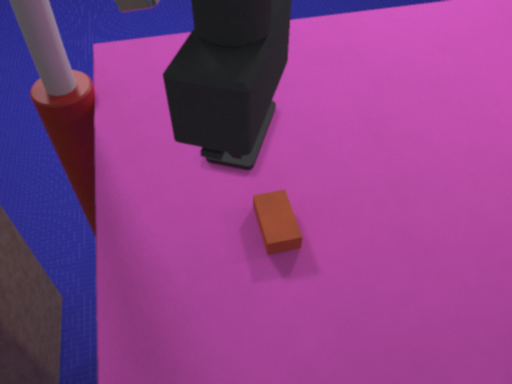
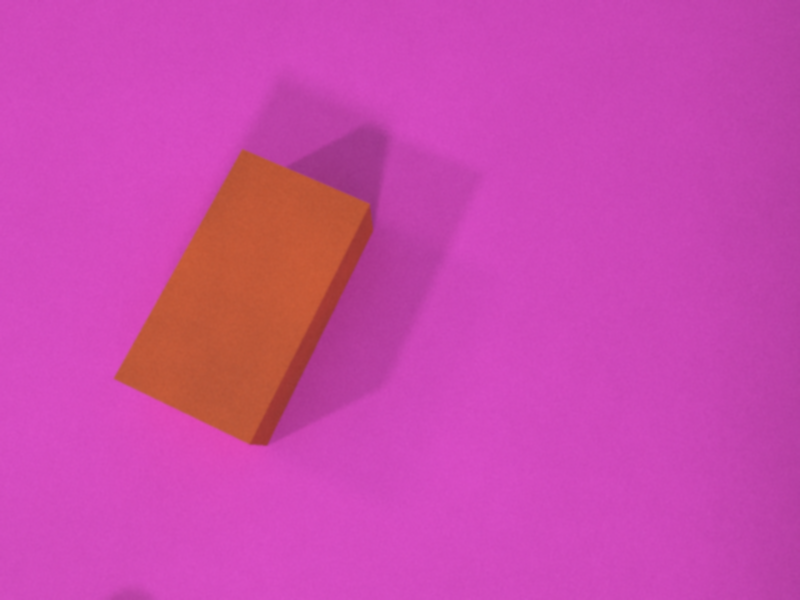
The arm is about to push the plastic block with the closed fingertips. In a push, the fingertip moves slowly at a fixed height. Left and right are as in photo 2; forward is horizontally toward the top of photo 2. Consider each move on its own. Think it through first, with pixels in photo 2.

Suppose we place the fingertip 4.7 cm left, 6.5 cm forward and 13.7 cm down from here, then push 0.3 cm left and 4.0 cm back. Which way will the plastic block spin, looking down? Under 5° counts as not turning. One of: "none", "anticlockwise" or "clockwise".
Center of mass: [254, 298]
Path: [279, 80] to [263, 202]
The line of the push goes through the center of mass.
That leaves almost no lever to turn it.
Answer: none

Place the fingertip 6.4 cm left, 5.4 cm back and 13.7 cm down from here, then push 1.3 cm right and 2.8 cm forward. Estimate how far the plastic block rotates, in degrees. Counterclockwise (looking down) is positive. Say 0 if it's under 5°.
Center of mass: [254, 298]
Path: [192, 490] to [248, 380]
Looking along the push, its line passes 1.1 cm right of the center of mass.
Pushing on the right turns it counterclockwise.
Answer: 9
